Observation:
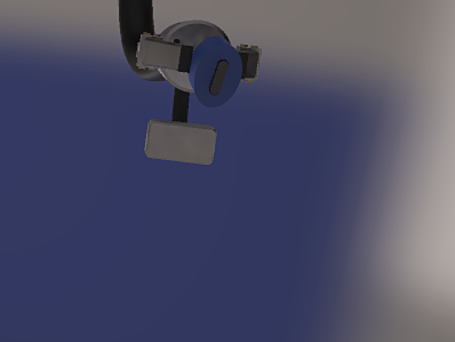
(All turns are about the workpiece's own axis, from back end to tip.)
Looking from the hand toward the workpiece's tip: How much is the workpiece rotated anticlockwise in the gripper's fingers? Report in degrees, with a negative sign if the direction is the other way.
9
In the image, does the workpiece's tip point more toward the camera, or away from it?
toward
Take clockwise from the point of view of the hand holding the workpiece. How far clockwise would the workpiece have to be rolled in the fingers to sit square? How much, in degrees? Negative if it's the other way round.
9
